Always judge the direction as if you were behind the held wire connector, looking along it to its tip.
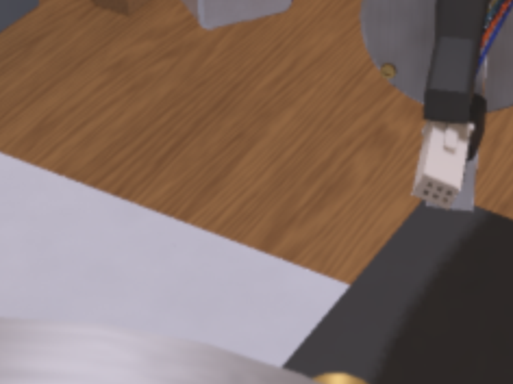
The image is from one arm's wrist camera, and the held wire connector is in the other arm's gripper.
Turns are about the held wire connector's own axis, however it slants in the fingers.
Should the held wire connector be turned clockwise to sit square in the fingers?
yes
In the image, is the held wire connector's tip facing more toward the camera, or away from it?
toward
